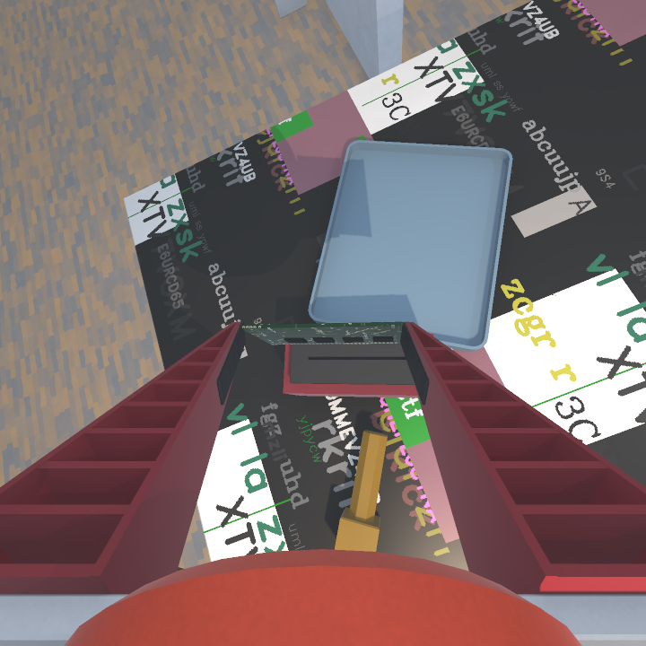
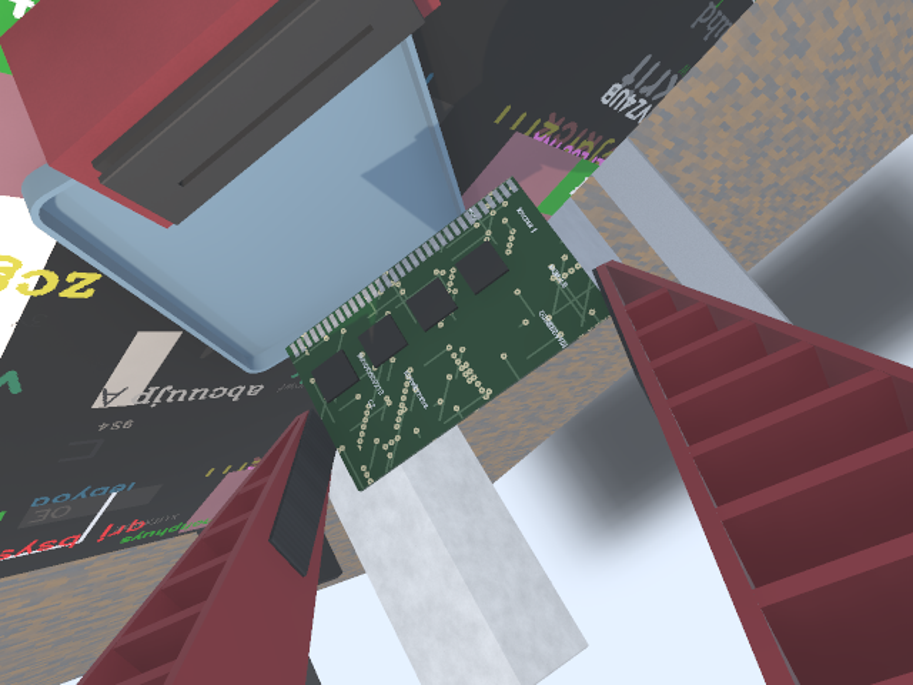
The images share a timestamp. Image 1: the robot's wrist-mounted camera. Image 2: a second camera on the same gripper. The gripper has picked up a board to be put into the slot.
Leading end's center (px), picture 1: (333, 342)
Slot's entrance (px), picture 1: (356, 358)
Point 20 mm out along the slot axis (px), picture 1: (353, 354)
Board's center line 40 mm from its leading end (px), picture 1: (318, 325)
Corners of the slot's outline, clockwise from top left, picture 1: (309, 356), (406, 356), (406, 359), (309, 359)
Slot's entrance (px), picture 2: (273, 108)
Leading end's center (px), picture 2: (396, 265)
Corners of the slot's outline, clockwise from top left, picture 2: (179, 182), (367, 25), (371, 31), (185, 185)
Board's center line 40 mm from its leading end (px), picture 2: (483, 404)
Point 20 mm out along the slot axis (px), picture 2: (304, 158)
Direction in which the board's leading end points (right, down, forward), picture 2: [-0.49, -0.78, 0.38]
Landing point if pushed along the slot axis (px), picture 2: (289, 93)
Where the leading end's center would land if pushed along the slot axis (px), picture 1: (347, 358)

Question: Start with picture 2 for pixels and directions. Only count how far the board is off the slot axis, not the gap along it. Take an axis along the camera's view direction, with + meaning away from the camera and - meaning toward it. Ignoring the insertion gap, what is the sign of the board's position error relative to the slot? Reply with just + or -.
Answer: -

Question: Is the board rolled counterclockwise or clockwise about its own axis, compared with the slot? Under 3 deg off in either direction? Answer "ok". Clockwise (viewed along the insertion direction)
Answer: ok

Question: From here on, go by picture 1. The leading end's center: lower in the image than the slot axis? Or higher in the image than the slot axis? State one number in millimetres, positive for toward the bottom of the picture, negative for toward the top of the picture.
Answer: 0.3
